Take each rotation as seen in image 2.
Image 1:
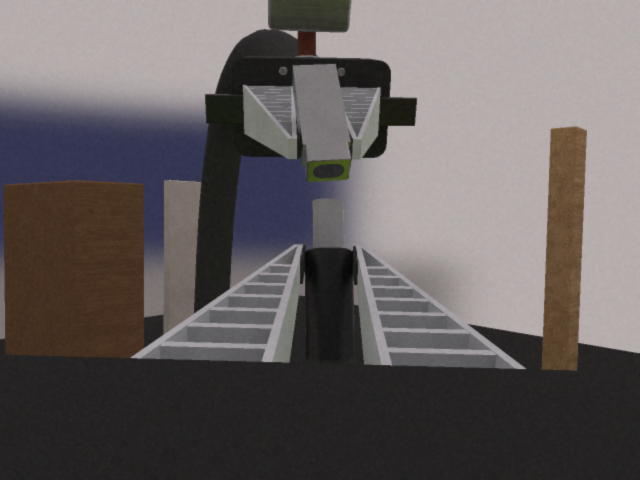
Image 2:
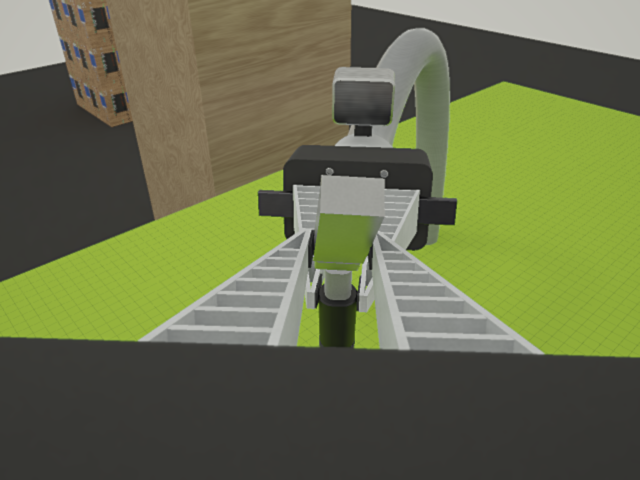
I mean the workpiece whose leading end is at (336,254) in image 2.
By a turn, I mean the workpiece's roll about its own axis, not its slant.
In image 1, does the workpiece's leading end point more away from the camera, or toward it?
toward

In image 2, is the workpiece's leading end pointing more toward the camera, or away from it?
away

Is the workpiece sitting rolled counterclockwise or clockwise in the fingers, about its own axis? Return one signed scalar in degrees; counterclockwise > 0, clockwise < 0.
0
